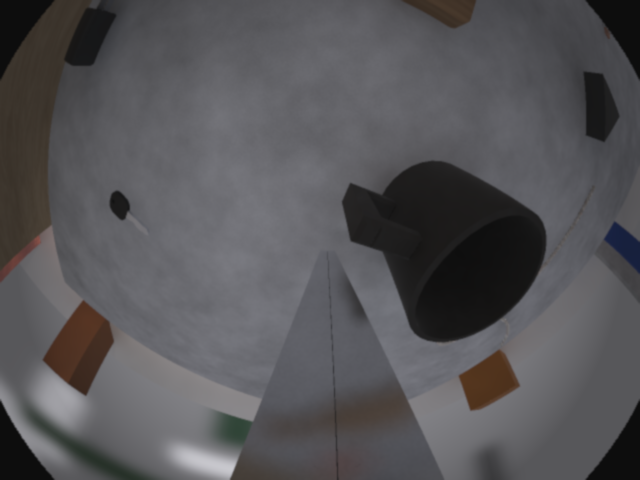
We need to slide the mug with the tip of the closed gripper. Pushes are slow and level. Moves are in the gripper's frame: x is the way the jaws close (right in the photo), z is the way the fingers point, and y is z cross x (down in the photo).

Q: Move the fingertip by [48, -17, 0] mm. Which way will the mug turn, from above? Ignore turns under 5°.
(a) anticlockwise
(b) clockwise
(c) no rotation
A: b

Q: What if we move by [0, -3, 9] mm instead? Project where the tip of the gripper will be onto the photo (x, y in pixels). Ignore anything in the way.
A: [326, 242]

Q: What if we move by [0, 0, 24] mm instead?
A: [326, 231]

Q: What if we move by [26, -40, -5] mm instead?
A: [398, 176]

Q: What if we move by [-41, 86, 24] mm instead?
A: [273, 325]
